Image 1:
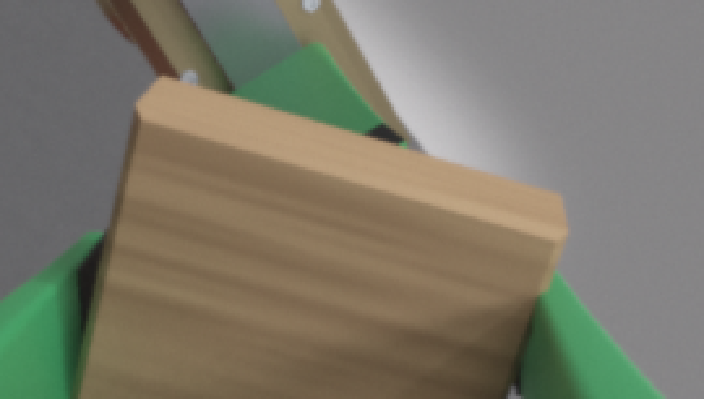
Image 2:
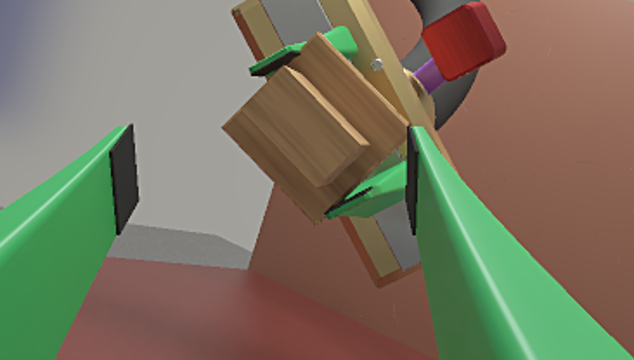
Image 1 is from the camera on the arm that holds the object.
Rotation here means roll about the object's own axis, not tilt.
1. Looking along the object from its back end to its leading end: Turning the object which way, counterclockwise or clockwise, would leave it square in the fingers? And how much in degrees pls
counterclockwise, 16°
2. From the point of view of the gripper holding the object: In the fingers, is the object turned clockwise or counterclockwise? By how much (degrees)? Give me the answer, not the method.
clockwise, 16°
